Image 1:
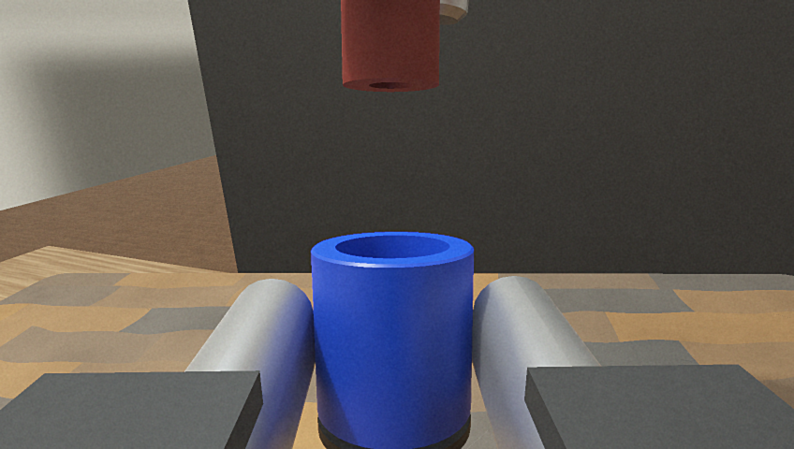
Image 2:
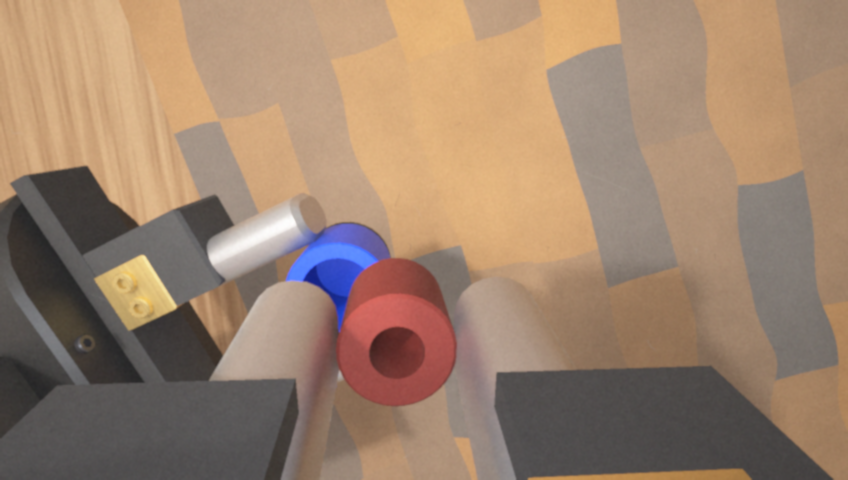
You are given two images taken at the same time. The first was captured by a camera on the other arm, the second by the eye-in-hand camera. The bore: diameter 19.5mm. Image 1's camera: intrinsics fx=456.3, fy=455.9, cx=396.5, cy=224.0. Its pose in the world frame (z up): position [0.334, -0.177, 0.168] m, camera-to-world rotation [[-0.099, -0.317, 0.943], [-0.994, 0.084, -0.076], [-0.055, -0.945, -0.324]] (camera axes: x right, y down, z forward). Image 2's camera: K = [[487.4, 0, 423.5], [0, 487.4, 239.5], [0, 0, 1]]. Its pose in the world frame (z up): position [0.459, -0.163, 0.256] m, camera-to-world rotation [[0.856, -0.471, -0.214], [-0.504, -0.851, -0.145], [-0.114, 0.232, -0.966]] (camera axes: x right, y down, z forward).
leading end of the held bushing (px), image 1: [390, 85]
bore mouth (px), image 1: [392, 245]
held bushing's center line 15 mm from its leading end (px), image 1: [390, 4]
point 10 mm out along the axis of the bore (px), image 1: [392, 186]
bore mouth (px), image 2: [338, 294]
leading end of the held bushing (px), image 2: [395, 303]
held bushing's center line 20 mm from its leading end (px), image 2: [396, 345]
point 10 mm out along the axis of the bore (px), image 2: [333, 307]
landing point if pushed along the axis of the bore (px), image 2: [395, 266]
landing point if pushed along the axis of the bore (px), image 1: [392, 229]
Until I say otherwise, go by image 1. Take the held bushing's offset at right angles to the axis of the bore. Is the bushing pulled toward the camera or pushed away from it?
pushed
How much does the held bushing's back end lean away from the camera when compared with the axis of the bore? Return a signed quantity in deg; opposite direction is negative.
0
